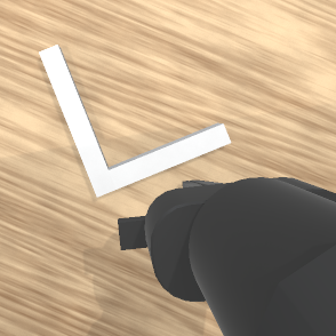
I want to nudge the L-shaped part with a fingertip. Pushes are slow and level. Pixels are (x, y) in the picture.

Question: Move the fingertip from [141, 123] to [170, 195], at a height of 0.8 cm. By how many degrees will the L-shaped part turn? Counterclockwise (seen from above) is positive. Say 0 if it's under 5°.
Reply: -18

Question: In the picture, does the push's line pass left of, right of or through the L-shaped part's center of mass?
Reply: Right of it

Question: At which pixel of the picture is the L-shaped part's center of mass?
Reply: [118, 135]

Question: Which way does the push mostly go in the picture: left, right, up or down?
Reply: down
